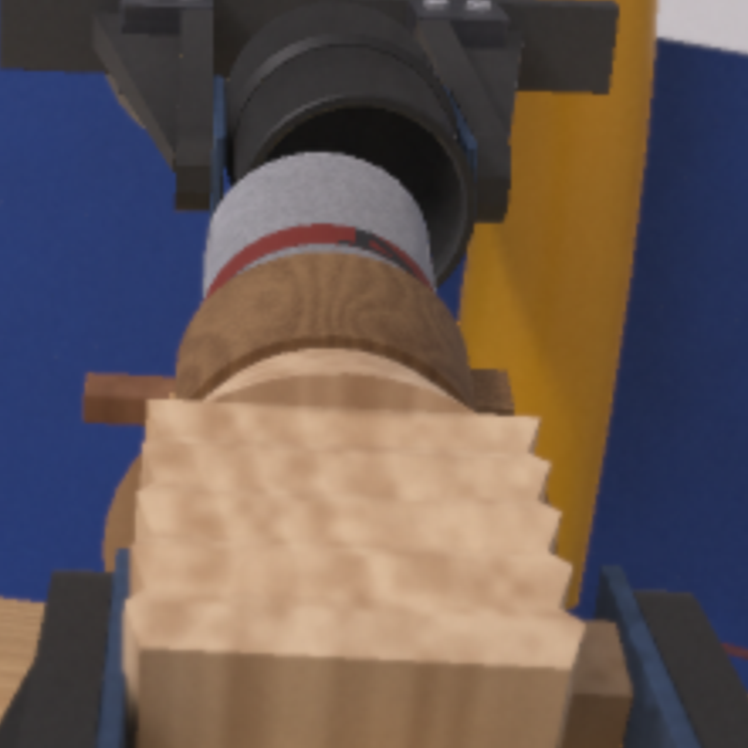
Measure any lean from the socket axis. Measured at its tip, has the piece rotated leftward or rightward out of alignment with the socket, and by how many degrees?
Rightward, 4°
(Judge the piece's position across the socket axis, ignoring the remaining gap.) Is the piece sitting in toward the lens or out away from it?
in
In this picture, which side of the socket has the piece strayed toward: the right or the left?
It has strayed toward the left.
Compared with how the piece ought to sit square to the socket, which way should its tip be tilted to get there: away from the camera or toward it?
Away from the camera
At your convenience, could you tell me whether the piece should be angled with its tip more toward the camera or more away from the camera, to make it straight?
Away
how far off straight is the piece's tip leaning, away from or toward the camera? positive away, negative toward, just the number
-11°
